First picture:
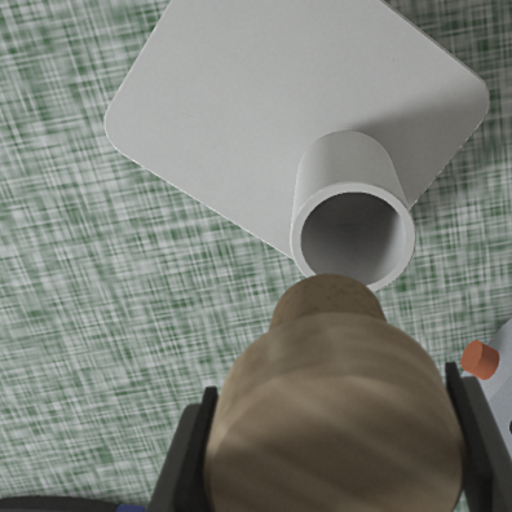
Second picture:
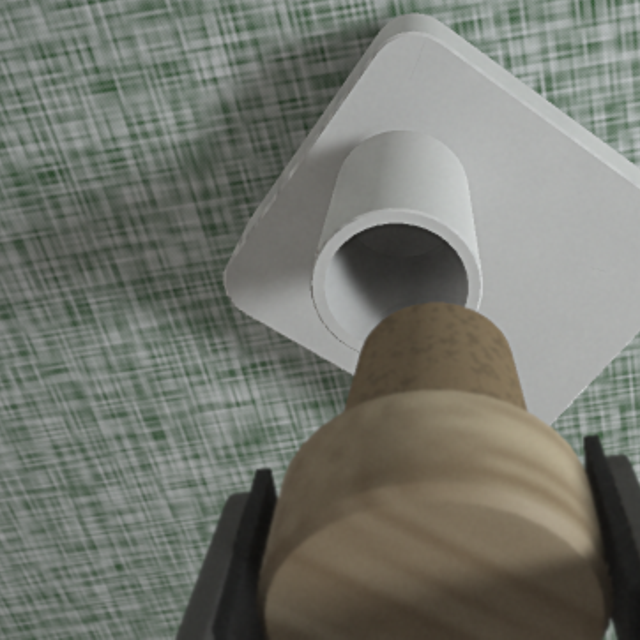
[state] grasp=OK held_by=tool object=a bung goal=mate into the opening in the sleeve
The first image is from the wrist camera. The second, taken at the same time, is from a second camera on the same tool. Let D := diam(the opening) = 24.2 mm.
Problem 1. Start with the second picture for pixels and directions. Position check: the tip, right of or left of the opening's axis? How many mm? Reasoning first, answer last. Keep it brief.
Tip at (436, 367), opening at (396, 288)
Gap along the axis ≈ 28.1 mm
Pushed straight in, it lands at (433, 270)
Its miss has a component of 36.1 px right
Scale that way ≈ 5.99 px/mm
Offset = 36.1 / 5.99 = 6.0 mm
Answer: 6.0 mm right
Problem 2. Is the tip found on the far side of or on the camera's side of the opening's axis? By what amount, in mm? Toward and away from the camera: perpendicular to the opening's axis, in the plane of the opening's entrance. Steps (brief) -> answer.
The second picture: tip at (436, 367), opening at (396, 288)
The first picture: tip at (328, 324), opening at (353, 241)
Let g be the gap along the axis, d the offset away from the second picture's camera, and s the offset to the right in the second picture
s ≈ 6.0 mm
In the second picture it looks 10.2 mm out along the axis: 0.48 g + 0.88 d - 0.04 s = 10.2
In the first picture it looks 14.6 mm out along the axis: 0.44 g - 0.89 d - 0.13 s = 14.6
Solving: g = 28.0 mm, d = -3.4 mm
Answer: 3.4 mm to the camera's side
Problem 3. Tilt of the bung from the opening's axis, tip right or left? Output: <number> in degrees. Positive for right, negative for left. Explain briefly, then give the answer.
Tip at (436, 367)
30 mm back along its center line: (435, 555)
If it were straight, that would be at (441, 542)
The difference has a component of 5.5 px left
At about 10.14 px/mm, that's 5.5 / 10.14 = 0.5 mm
Its rear end leans asin(0.5 / 30) = 1° that way, so its tip points right
Answer: 1
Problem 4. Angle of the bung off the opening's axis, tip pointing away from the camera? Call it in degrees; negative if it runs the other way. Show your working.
If it were straight, the bung would be seen about 34° from end-on
It's seen about 38° from end-on
Its rear end leans 38 - 34 = 4° away from the camera, so its tip points towards the camera
Answer: -4
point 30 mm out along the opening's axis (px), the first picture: (362, 314)
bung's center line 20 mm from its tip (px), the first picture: (332, 393)
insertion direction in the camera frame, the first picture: [-0.04, -0.37, 0.93]
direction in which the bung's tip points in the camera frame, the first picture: [-0.06, -0.32, 0.95]
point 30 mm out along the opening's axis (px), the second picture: (390, 397)
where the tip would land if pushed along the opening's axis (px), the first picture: (326, 254)
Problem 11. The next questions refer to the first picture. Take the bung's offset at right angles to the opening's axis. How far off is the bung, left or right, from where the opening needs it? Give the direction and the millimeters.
6.3 mm left
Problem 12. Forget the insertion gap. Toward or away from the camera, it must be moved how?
Toward the camera
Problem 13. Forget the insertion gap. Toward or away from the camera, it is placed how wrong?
Too far away from the camera
